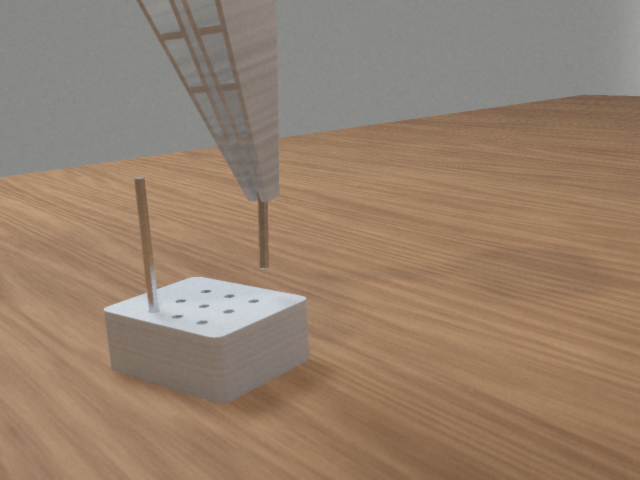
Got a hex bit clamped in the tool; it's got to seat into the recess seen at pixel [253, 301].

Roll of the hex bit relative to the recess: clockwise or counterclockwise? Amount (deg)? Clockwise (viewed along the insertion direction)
Hard to tell from this view: probably between 8.0 degrees clockwise and 36.0 degrees counterclockwise. A closer look or another angle would help.

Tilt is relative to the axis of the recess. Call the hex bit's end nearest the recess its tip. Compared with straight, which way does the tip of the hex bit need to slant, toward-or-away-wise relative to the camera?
Away from the camera

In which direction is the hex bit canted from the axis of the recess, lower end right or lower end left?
left

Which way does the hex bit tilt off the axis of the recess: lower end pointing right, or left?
left

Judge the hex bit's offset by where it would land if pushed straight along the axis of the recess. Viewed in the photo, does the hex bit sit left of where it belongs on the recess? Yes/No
No

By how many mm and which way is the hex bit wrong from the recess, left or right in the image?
3.8 mm right

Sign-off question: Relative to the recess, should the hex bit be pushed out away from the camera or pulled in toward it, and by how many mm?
In toward the camera, 4.5 mm

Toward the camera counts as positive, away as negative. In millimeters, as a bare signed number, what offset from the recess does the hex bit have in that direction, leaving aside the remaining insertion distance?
-4.5

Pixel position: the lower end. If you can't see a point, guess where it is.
(263, 267)

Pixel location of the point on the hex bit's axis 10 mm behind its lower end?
(263, 234)

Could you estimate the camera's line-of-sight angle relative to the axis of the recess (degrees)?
72.2

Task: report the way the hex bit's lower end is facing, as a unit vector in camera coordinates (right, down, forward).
[0.01, 0.99, 0.11]

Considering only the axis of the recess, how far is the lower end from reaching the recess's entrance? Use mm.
8.6 mm

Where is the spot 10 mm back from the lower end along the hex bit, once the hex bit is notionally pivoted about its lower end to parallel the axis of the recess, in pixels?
(261, 234)

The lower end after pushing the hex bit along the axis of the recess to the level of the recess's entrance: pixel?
(266, 295)

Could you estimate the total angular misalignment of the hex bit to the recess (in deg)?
7.9
